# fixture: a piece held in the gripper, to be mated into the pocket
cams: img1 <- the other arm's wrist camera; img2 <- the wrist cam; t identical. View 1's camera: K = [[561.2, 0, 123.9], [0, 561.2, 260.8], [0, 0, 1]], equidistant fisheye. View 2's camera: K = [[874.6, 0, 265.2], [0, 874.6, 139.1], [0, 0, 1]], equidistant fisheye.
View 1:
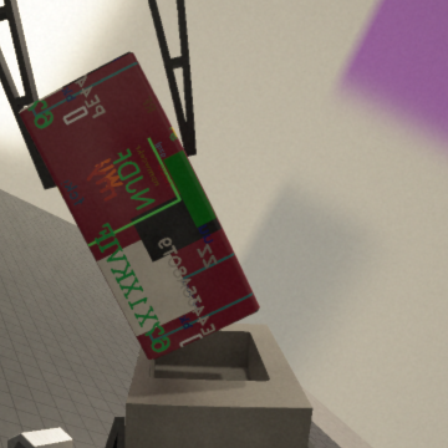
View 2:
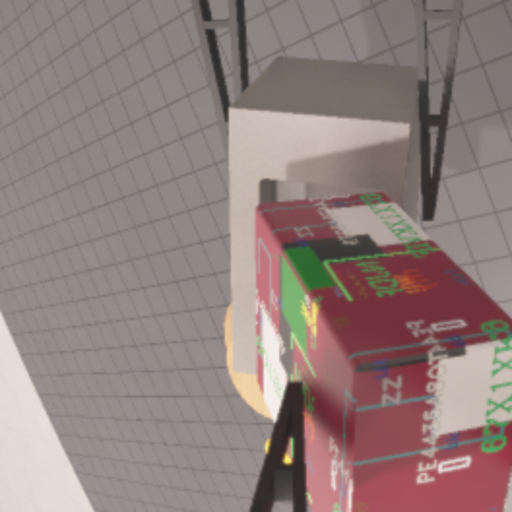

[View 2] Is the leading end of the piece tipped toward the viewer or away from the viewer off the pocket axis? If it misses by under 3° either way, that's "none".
away

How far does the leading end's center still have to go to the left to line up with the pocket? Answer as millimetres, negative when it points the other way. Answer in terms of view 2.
1.6

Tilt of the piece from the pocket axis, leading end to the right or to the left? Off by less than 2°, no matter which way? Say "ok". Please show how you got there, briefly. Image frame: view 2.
Leading end at [320, 291]
50 mm back along its center line: [395, 408]
If it were straight, that would be at [265, 420]
The difference has a component of 114.4 px to the right
At about 5.35 px/mm, that's 114.4 / 5.35 = 21.4 mm
Its back end leans asin(21.4 / 50) = 25° that way, so its leading end points to the left
Answer: left

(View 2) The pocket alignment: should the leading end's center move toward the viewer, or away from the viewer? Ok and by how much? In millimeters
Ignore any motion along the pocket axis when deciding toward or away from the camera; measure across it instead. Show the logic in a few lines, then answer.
View 2: leading end at [320, 291], pocket at [320, 273]
View 1: leading end at [200, 310], pocket at [206, 351]
Let g be the gap along the axis, d the offset away from view 2's camera, and s the offset to the right in view 2
s ≈ 1.6 mm
In view 2 it looks 3.9 mm out along the axis: 0.51 g + 0.86 d - 0.01 s = 3.9
In view 1 it looks 11.7 mm out along the axis: 0.95 g + 0.29 d + 0.08 s = 11.7
Solving: g = 13.2 mm, d = -3.3 mm
Answer: away, 3.3 mm

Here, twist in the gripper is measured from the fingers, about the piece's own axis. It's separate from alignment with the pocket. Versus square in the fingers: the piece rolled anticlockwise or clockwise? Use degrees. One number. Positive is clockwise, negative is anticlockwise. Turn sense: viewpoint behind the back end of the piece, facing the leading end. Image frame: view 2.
0
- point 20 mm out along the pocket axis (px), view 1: [209, 285]
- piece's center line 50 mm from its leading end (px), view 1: [120, 152]
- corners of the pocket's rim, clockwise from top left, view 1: [156, 328], [250, 331], [271, 381], [147, 377]
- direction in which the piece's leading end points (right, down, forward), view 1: [0.46, 0.88, 0.14]
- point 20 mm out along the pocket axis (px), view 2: [302, 314]
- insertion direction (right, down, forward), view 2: [0.25, -0.34, 0.91]
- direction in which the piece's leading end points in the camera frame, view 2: [-0.23, -0.29, 0.93]
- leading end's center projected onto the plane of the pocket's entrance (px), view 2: [330, 265]
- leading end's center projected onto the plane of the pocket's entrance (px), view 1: [197, 354]

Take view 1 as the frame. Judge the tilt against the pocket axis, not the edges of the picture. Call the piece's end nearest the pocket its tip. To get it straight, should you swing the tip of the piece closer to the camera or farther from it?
closer

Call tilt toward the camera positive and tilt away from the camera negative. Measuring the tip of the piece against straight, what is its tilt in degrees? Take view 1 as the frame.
-5°
